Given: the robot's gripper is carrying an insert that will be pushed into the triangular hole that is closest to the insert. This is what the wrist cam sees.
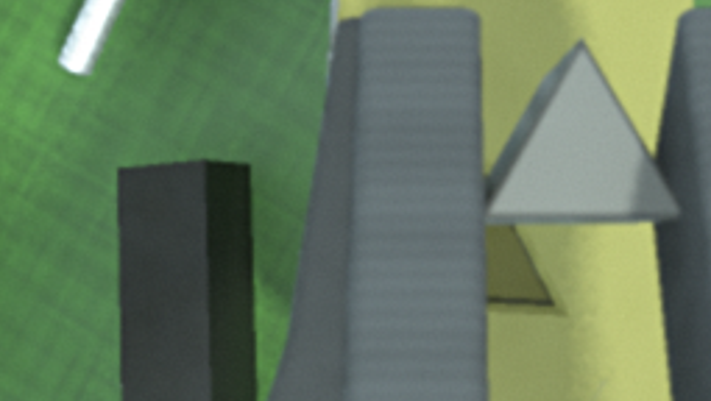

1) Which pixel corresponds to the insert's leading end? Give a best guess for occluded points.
[542, 175]
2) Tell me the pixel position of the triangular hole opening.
[483, 259]
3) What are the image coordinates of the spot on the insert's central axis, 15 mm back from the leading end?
[561, 167]
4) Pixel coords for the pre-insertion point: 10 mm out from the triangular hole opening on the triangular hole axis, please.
[486, 263]
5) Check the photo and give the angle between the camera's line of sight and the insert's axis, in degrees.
6
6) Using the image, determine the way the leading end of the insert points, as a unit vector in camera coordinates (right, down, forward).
[-0.03, 0.15, 0.99]
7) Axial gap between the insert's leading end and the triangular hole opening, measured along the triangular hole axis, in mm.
Can't tell exactly from nearly end-on: about 10 to 28 mm. A side view would help.
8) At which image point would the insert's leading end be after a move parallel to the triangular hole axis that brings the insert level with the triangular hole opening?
[528, 179]
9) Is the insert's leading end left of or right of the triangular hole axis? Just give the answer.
right
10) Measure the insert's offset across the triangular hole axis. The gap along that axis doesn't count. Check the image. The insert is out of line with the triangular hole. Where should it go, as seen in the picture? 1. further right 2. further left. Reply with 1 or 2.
2
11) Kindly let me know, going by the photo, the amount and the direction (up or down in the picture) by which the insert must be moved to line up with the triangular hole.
Down, 8.0 mm
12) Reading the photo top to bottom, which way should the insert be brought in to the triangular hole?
Toward the bottom
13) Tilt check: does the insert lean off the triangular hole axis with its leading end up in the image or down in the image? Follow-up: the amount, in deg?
2° down
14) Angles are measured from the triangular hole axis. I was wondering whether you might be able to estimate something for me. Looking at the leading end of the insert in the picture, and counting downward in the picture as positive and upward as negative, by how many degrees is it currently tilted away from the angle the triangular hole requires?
+2°
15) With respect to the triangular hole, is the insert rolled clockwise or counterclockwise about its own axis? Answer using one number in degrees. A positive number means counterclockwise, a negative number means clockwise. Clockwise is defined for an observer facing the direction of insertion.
3
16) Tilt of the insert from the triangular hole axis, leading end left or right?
left
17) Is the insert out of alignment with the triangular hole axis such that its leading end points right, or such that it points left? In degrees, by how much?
2° left
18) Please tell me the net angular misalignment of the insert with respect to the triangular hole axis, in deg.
3
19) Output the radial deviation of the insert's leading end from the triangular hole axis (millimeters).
9.2
